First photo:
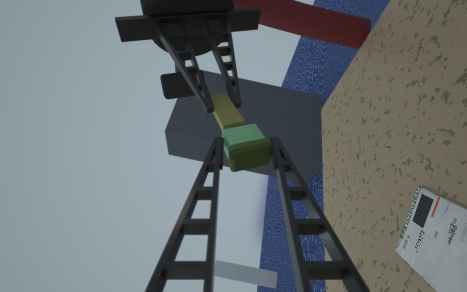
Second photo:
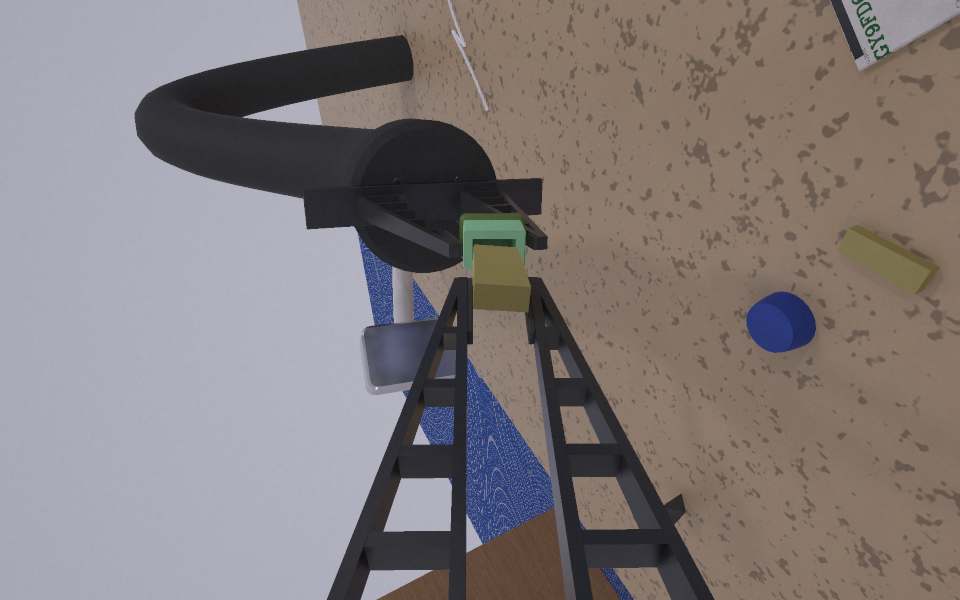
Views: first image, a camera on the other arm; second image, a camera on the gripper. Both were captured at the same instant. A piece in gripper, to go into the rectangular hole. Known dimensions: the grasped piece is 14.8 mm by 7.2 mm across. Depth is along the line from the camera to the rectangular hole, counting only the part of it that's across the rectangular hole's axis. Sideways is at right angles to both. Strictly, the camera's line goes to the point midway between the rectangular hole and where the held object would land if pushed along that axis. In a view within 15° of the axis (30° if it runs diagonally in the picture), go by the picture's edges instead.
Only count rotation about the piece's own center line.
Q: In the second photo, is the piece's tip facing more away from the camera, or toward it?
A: away
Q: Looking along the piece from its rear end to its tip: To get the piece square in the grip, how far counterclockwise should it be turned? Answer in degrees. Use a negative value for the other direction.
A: 4
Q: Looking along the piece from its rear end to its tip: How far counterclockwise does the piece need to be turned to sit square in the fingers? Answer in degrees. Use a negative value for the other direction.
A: 4
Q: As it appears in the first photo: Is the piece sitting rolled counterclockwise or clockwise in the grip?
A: counterclockwise
